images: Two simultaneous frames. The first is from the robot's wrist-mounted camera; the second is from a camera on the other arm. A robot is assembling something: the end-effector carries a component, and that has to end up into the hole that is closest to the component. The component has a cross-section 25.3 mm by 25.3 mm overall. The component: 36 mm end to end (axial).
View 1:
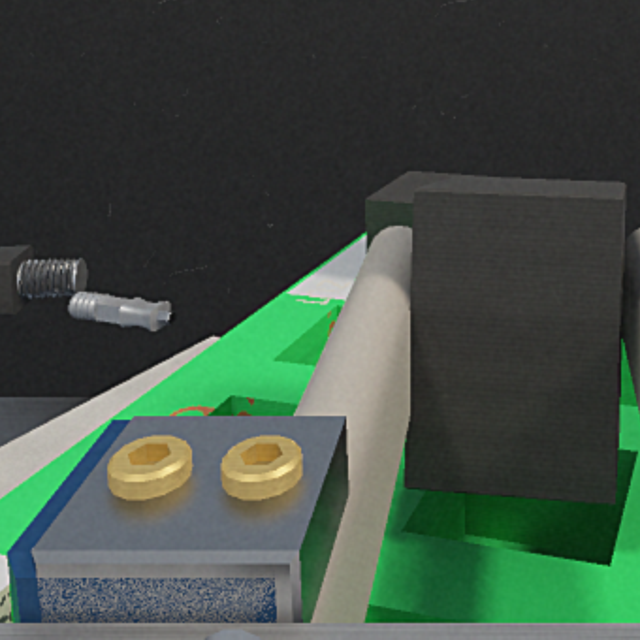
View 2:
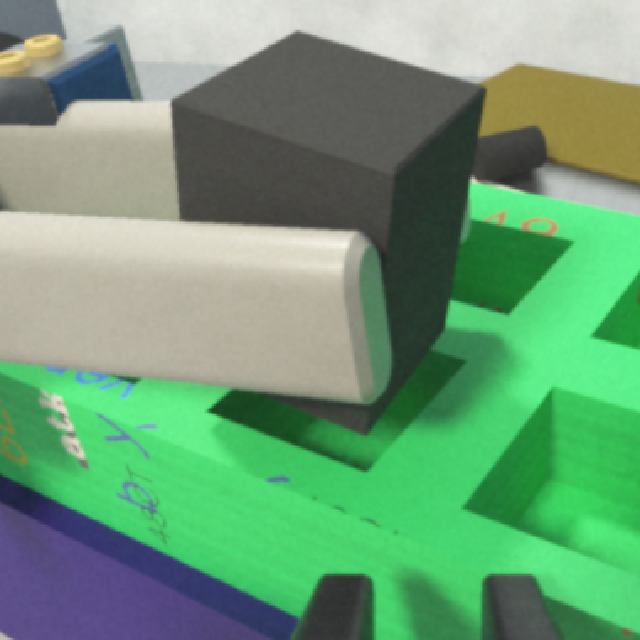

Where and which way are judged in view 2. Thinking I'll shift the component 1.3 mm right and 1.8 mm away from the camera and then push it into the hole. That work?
No. That move goes the wrong way. Tilt the component's upper end 9° left and 6° away from the camera, pivoting on its leading end. Twist it 7° clockwise, as seen from its upper end. Shift the component 1.3 mm right and 1.8 mm towards the camera. Then slide it straight in.
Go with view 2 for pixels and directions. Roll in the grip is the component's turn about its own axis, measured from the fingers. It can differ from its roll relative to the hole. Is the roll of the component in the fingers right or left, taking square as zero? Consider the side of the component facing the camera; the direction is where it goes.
left
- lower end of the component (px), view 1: [521, 460]
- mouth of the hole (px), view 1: [528, 488]
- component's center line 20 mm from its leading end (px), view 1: [525, 306]
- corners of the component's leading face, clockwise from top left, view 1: [446, 422], [619, 435], [615, 506], [403, 489]
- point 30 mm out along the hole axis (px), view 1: [531, 274]
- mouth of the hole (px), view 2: [339, 385]
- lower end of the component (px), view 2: [324, 348]
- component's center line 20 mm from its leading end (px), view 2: [331, 220]
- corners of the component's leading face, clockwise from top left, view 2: [191, 367], [290, 274], [444, 331], [365, 439]
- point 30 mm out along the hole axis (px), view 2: [311, 182]
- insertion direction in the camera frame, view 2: [0.05, 0.78, 0.62]
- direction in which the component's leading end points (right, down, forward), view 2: [-0.12, 0.73, 0.67]
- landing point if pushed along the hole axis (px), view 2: [329, 379]
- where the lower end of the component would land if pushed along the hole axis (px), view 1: [520, 496]
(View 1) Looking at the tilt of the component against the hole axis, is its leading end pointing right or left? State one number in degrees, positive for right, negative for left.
-1
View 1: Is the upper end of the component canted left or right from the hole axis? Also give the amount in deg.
right, 1°
